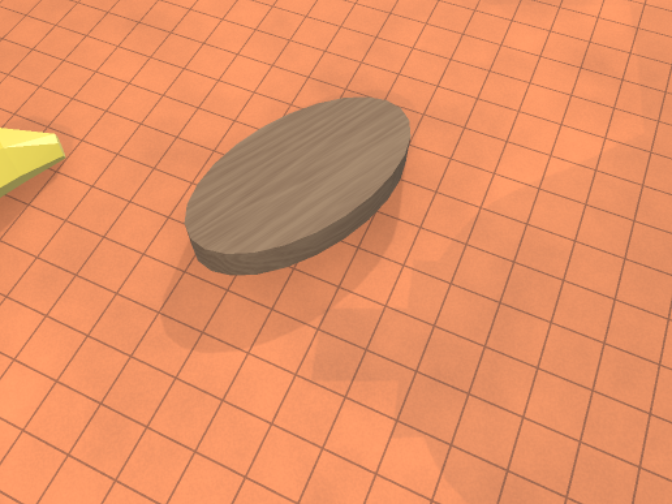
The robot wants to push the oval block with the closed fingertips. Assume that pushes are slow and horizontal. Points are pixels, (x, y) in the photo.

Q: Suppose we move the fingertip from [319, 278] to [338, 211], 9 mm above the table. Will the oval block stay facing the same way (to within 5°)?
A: No
